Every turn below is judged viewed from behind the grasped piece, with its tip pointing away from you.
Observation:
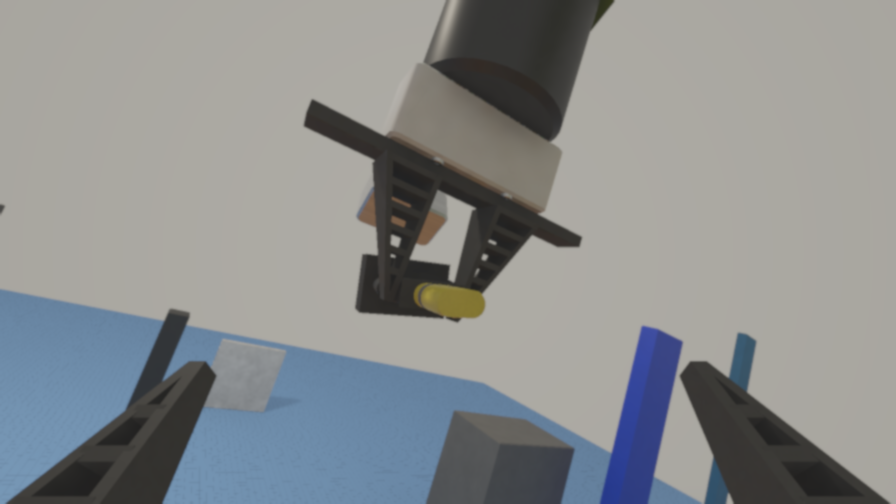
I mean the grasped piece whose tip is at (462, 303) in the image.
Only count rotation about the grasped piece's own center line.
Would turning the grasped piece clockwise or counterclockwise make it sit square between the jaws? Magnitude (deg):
Counterclockwise, 12°

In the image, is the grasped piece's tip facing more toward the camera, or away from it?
Toward
